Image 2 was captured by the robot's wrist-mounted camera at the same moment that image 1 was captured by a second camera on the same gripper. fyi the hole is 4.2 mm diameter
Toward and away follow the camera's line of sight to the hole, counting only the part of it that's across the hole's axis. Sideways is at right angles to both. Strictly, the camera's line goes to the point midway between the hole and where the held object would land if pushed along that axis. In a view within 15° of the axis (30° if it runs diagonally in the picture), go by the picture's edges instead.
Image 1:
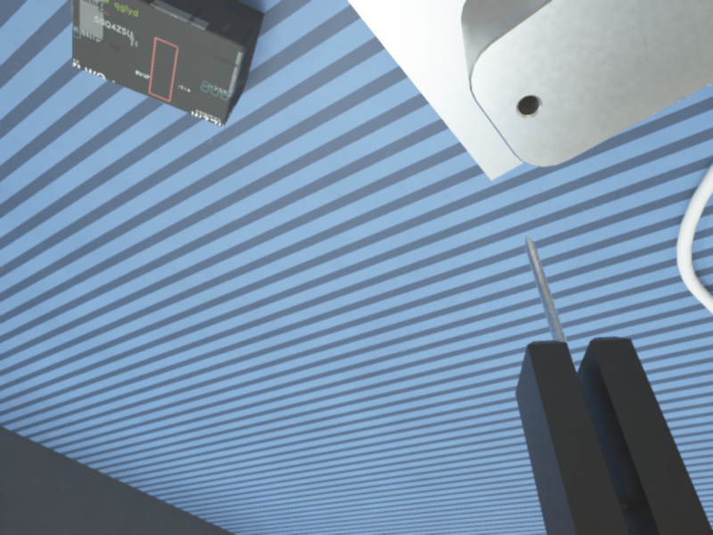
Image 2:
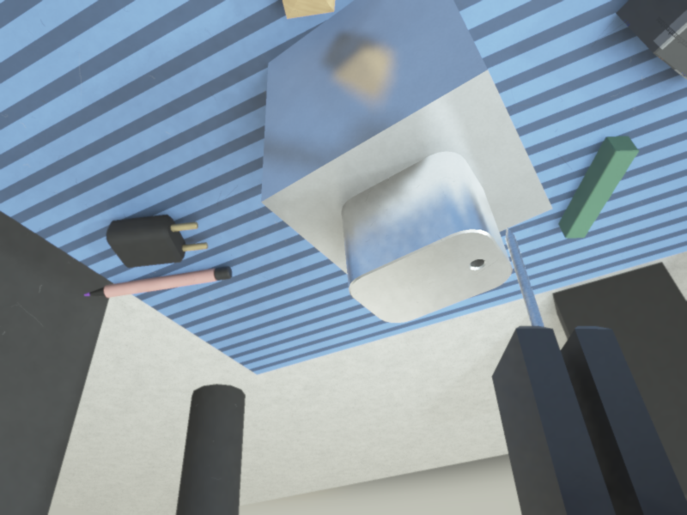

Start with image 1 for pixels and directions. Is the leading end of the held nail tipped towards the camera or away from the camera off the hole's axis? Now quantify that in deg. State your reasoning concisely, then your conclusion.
If it were straight, the held nail would be seen about 43° from end-on
It's seen about 48° from end-on
Its rear end leans 48 - 43 = 5° away from the camera, so its leading end points towards the camera
Answer: 5 deg towards
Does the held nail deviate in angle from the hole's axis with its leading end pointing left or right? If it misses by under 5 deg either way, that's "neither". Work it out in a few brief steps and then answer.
Leading end at (526, 235)
20 mm back along its center line: (548, 305)
If it were straight, that would be at (541, 302)
The difference has a component of 6.6 px right
At about 5.28 px/mm, that's 6.6 / 5.28 = 1.2 mm
Its rear end leans asin(1.2 / 20) = 3° that way, so its leading end points left
Answer: neither
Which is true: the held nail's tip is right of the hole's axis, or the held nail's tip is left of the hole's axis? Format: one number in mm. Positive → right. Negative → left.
-6.7
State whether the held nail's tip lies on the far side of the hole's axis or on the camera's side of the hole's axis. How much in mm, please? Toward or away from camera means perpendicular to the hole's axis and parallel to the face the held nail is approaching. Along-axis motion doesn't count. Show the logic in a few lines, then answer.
Image 1: leading end at (526, 235), hole at (529, 106)
Image 2: leading end at (507, 227), hole at (477, 264)
Let g be the gap along the axis, d the offset away from image 1's camera, and s the offset to the right in image 1
s ≈ -6.7 mm
In image 1 it looks 26.9 mm out along the axis: 0.5 g + 0.86 d + 0.05 s = 26.9
In image 2 it looks -6.4 mm out along the axis: 0.82 g - 0.56 d - 0.05 s = -6.4
Solving: g = 9.6 mm, d = 26.1 mm
Answer: 26.1 mm to the far side
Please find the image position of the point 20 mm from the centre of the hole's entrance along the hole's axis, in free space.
(545, 162)
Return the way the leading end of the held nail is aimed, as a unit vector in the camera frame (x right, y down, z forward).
[0.01, -0.75, 0.66]
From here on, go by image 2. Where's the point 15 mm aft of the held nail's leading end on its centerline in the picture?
(522, 276)
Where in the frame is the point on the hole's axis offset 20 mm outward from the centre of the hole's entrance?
(496, 323)
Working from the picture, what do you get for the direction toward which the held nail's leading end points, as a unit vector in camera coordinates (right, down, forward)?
[0.01, -0.75, 0.66]
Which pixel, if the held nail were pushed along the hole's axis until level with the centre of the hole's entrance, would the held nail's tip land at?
(496, 199)
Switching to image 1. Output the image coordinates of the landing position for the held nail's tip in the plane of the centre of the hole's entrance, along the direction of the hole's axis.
(521, 208)
